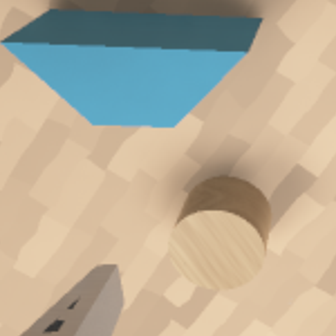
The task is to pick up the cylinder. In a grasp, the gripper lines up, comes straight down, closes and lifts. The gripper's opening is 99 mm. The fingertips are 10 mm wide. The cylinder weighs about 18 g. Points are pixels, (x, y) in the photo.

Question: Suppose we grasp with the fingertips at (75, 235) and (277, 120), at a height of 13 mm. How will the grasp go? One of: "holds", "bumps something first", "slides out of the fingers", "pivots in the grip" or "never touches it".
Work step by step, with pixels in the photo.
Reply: Way in: clear.
Between the pads: nothing. They close 6 mm to the side of it.
Answer: never touches it
